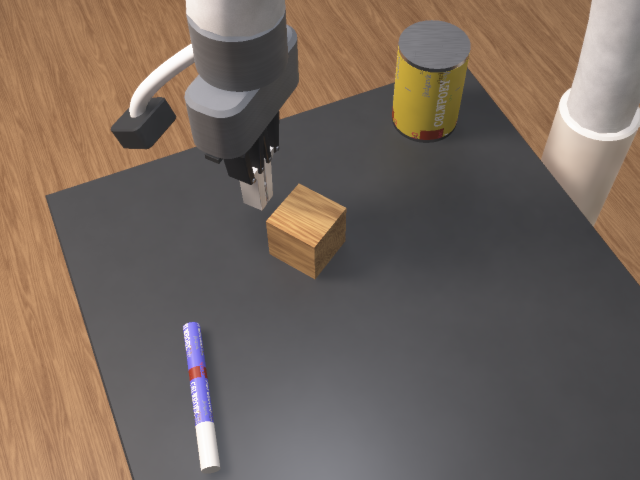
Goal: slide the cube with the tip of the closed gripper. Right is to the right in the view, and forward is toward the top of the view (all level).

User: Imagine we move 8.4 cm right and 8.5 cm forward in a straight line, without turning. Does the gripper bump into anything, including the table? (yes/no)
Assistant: no
